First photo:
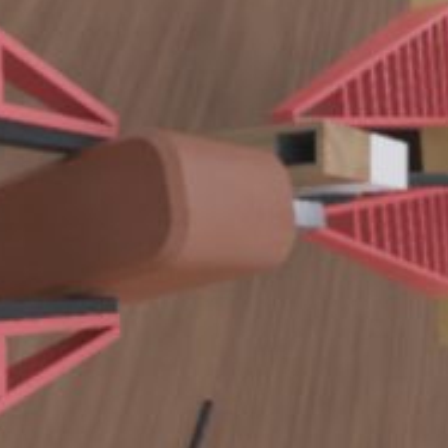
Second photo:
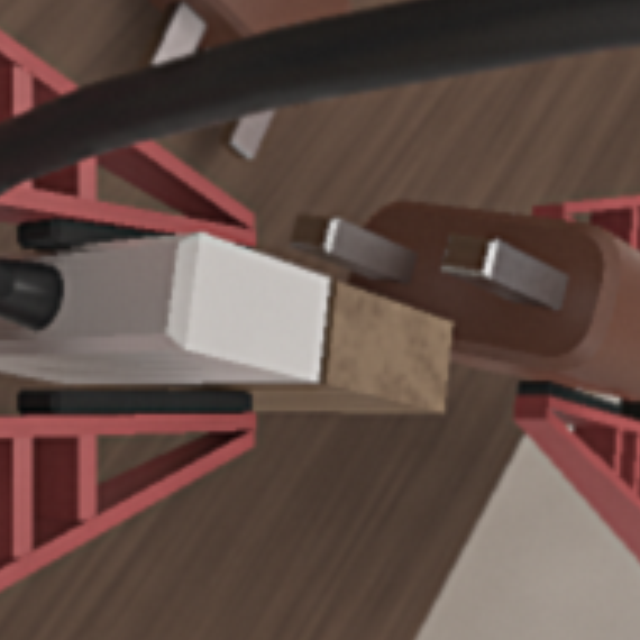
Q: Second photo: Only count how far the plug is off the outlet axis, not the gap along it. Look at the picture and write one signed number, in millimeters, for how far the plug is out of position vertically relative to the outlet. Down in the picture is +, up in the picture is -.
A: -15.0 mm
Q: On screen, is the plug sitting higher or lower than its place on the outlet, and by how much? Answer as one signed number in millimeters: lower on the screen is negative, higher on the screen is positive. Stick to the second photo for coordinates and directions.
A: +15.0 mm
